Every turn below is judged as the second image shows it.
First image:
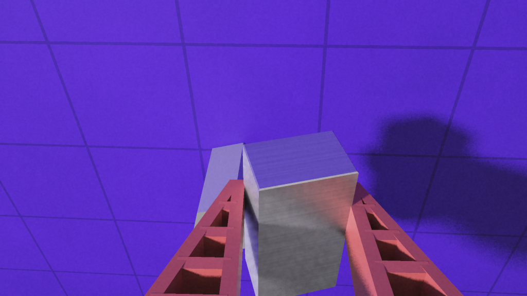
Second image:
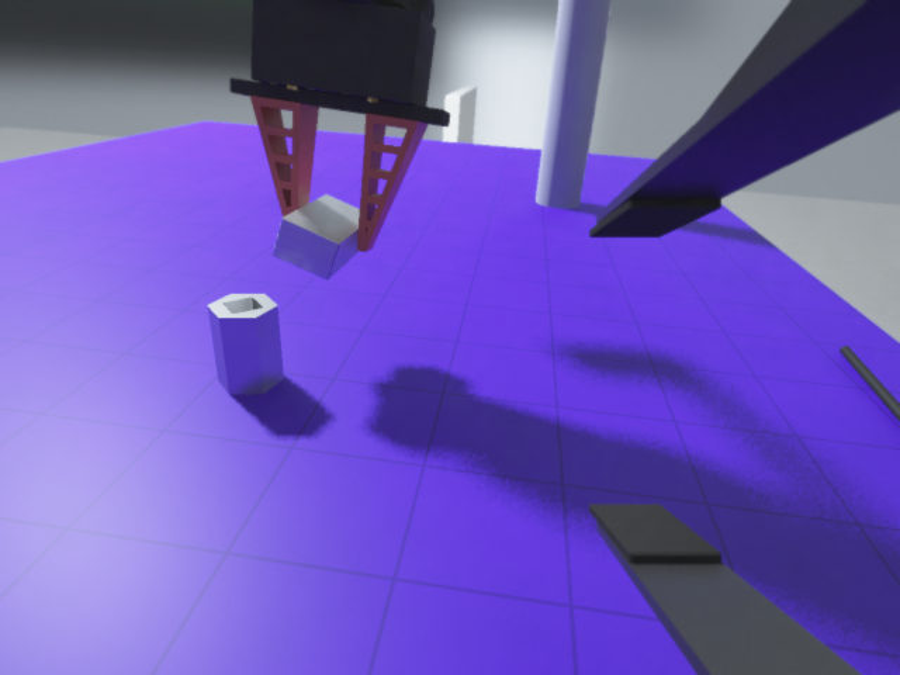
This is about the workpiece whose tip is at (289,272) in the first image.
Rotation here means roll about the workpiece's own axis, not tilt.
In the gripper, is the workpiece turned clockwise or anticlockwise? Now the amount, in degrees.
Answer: Clockwise, 15°

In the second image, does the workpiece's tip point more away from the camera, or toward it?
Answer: Toward

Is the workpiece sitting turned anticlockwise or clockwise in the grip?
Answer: Clockwise
